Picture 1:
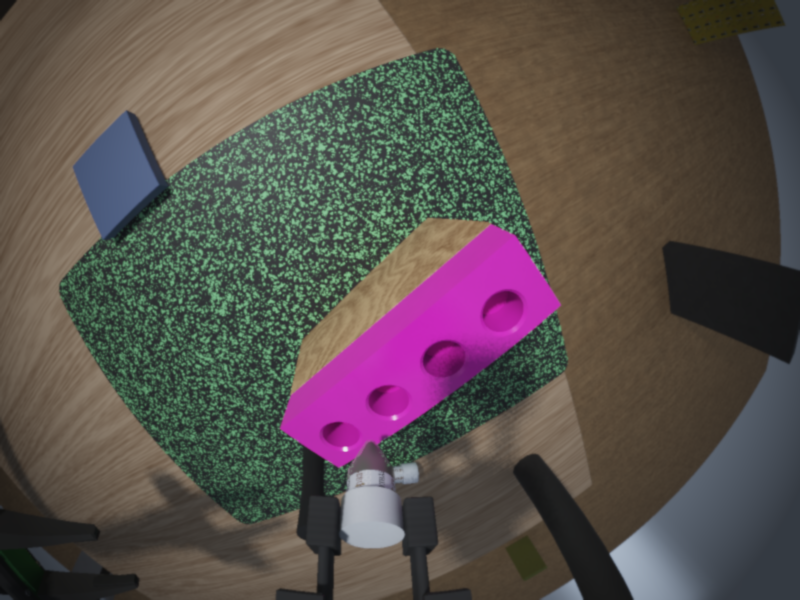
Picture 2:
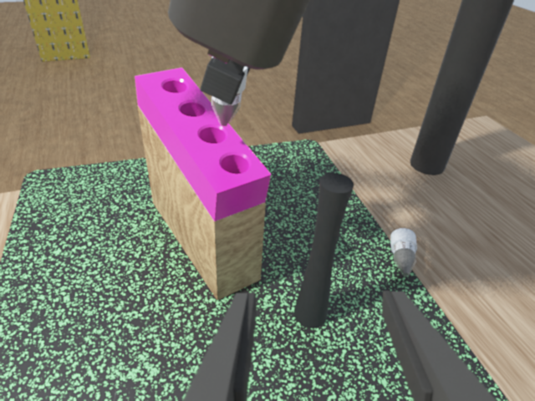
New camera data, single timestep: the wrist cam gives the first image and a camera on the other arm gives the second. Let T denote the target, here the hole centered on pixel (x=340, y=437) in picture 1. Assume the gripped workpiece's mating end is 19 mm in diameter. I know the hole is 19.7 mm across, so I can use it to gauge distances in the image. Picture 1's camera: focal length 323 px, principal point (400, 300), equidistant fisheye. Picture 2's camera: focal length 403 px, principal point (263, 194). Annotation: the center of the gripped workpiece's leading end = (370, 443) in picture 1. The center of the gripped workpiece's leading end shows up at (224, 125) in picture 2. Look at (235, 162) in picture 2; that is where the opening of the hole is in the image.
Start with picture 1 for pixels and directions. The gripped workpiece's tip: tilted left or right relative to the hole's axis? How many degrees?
0.0 deg
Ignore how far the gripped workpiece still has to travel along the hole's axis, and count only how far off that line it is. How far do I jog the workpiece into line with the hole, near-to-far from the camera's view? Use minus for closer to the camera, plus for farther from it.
+14.8 mm
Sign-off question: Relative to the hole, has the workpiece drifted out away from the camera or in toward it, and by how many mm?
In toward the camera, 14.8 mm
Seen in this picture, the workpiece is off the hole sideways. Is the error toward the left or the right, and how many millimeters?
Toward the right, 14.5 mm
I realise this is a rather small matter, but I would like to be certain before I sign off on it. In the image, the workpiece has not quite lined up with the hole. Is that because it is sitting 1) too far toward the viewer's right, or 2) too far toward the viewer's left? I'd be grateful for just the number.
1
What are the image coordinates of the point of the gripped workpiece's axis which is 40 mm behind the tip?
(371, 518)
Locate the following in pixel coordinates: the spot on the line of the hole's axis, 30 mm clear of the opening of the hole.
(336, 482)
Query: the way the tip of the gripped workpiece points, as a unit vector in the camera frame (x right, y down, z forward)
[-0.07, -0.37, 0.93]
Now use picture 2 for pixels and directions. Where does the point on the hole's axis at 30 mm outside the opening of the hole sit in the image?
(239, 128)
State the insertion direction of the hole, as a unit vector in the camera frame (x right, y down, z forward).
[-0.14, 0.68, 0.72]
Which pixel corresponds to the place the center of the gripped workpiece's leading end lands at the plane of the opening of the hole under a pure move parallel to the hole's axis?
(222, 144)
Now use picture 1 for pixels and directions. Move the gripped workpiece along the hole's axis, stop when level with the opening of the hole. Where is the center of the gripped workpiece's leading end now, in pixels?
(370, 418)
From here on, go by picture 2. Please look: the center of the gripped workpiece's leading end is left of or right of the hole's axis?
Left
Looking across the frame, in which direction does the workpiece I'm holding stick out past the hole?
To the left.
